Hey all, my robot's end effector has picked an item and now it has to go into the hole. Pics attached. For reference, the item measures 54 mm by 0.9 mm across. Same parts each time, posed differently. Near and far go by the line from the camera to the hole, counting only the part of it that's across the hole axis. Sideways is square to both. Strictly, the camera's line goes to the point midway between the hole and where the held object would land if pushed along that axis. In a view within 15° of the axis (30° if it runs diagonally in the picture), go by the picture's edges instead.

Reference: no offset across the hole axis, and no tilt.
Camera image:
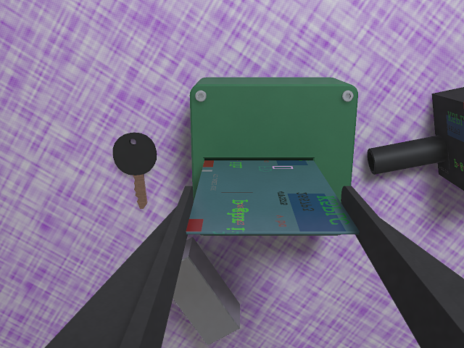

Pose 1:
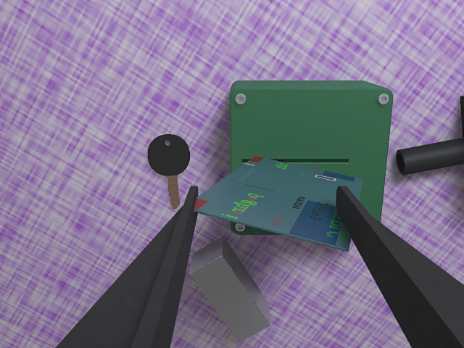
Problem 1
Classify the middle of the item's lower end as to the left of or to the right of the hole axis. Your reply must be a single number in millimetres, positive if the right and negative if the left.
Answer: 3.8
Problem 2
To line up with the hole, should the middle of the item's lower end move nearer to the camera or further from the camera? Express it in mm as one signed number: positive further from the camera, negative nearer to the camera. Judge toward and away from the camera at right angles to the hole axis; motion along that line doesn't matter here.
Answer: -2.4
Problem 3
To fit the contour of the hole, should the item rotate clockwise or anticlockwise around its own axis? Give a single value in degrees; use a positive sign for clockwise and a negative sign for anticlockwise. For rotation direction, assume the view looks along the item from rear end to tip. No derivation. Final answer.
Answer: -7.8
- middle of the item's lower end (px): [307, 167]

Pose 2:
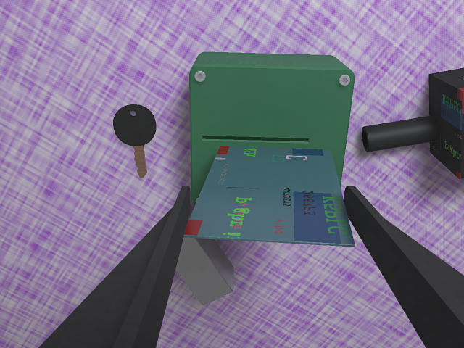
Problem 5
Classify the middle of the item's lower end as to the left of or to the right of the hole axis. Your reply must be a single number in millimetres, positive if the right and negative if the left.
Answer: 8.9
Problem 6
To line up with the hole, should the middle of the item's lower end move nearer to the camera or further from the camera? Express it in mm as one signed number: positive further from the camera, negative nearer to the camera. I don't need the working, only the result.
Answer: -1.7
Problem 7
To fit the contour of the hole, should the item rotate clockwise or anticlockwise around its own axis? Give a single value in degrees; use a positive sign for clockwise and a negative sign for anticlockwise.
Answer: 1.5
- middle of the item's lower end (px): [274, 148]

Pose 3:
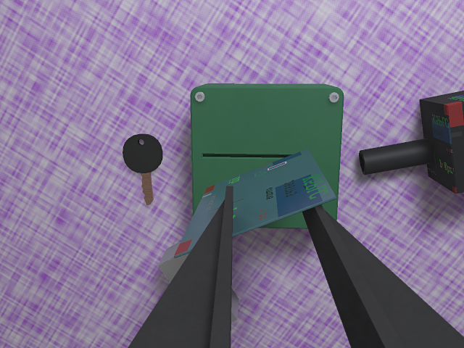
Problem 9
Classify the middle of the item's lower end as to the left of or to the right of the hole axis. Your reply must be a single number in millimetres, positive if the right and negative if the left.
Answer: 2.4
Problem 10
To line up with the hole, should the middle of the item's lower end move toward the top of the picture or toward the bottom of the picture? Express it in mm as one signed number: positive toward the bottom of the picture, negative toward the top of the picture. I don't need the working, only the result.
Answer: -2.0
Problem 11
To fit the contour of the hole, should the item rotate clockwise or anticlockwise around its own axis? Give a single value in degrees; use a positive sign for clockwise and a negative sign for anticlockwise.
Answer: 22.5
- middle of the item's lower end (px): [256, 169]

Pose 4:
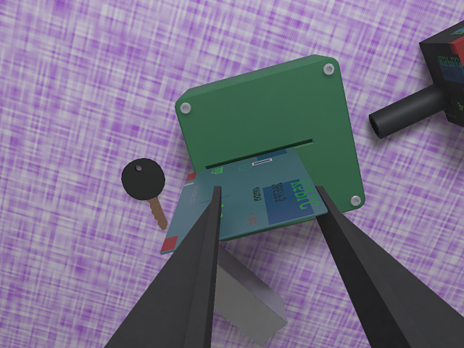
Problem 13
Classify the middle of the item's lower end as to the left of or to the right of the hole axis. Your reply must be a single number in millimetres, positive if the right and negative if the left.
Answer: -9.2
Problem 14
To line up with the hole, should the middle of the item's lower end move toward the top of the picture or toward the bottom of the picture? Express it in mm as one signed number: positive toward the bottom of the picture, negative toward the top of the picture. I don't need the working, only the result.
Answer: -2.7
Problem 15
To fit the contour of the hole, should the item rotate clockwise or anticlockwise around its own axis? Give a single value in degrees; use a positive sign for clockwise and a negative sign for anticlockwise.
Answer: 0.2
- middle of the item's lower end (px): [240, 161]

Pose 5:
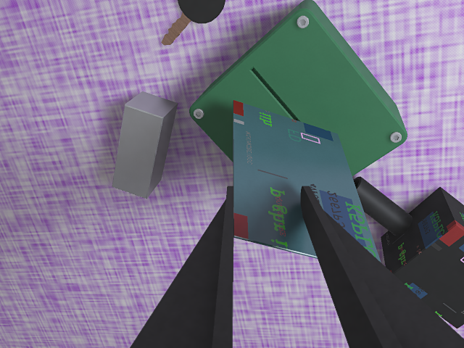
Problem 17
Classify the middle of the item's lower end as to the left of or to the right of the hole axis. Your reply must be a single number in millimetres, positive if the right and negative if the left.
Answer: 0.0
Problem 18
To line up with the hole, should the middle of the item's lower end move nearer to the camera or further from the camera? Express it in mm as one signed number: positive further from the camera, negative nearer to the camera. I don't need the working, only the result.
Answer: 0.0
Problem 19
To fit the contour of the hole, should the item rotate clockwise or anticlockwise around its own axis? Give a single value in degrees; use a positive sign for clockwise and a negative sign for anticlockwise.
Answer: 25.8
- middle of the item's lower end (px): [286, 117]

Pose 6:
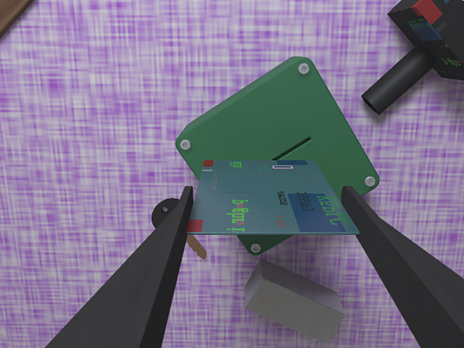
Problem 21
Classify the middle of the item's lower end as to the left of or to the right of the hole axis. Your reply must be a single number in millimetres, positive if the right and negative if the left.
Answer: -3.6
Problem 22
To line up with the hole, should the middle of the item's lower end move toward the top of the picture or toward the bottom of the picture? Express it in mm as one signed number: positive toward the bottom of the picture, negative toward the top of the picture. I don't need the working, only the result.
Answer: 5.5
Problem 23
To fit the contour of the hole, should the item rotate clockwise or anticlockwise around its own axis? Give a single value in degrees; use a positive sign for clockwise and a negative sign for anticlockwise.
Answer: -32.8
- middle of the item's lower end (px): [258, 160]

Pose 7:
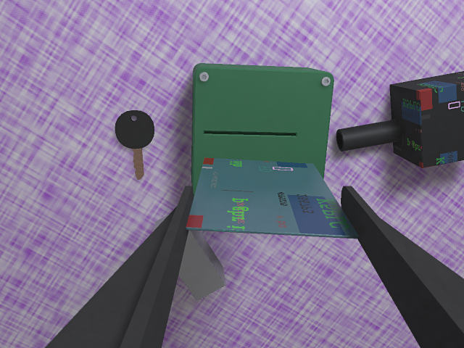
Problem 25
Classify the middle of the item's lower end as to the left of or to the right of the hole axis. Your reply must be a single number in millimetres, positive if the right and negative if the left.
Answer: -2.1
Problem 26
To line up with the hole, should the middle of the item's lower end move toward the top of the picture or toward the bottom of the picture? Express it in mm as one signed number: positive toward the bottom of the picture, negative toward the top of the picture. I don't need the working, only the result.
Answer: -4.7
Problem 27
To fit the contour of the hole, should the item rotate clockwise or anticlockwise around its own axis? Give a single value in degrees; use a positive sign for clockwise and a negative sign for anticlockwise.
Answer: -0.7
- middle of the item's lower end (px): [259, 161]
